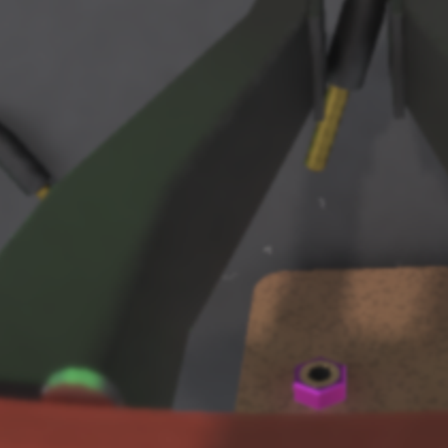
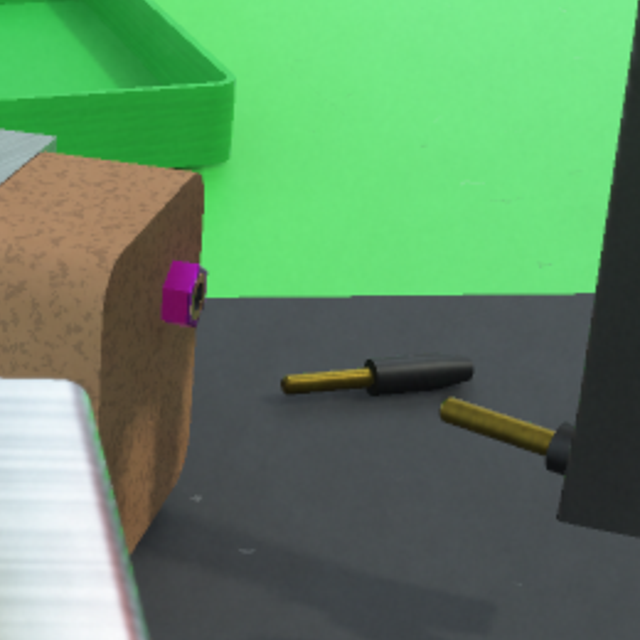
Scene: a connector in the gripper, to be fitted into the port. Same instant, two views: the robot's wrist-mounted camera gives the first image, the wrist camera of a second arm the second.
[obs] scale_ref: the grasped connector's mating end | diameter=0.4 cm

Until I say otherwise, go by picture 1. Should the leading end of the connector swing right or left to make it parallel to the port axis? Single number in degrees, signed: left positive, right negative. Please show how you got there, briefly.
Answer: Leading end at (313, 167)
30 mm back along its center line: (361, 17)
If it were straight, that would be at (305, 10)
The difference has a component of 55.4 px right
At about 5.96 px/mm, that's 55.4 / 5.96 = 9.3 mm
Its tail end leans asin(9.3 / 30) = 18° that way, so its leading end points left
Answer: -18

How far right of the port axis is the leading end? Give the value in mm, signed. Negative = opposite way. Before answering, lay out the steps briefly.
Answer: Leading end at (313, 167), port at (319, 373)
Gap along the axis ≈ 39.3 mm
Pushed straight in, it lands at (321, 335)
Its miss has a component of 3.2 px right
Scale that way ≈ 5.14 px/mm
Offset = 3.2 / 5.14 = 0.6 mm
Answer: 0.6

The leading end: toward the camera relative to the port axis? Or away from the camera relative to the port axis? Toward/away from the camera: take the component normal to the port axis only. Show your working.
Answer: Picture 1: leading end at (313, 167), port at (319, 373)
Picture 2: leading end at (443, 408), port at (198, 296)
Let g be the gap along the axis, d the offset away from picture 1's camera, and s the offset to the right in picture 1
s ≈ 0.6 mm
In picture 1 it looks 37.1 mm out along the axis: 0.74 g + 0.67 d = 37.1
In picture 2 it looks 10.6 mm across the axis (down is positive): 0.88 d + 0.48 s = 10.6
Solving: g = 39.5 mm, d = 11.7 mm
Answer: Away

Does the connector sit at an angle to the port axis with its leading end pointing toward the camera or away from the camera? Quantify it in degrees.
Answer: Away, 1°

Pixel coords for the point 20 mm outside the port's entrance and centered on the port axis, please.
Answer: (316, 292)

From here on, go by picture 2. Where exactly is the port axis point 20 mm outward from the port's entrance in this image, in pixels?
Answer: (324, 317)

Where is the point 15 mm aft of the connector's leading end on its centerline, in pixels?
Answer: (537, 439)

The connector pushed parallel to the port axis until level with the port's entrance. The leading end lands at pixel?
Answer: (194, 362)
